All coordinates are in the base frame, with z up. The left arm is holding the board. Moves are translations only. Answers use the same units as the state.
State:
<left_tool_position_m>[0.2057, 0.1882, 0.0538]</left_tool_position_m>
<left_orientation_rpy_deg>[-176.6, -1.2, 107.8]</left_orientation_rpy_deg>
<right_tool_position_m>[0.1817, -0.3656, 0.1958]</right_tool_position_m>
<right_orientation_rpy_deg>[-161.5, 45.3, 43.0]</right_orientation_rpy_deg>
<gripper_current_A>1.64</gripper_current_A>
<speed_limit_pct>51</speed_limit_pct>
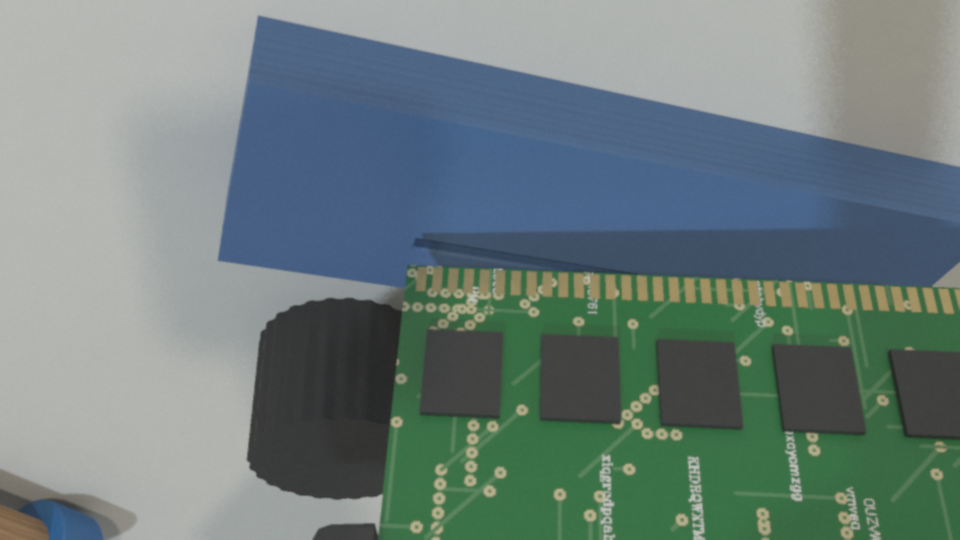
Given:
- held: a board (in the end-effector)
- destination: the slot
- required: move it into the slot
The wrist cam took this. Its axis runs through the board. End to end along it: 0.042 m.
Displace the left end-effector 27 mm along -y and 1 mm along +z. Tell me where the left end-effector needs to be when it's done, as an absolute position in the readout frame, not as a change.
[0.2057, 0.1612, 0.0548]
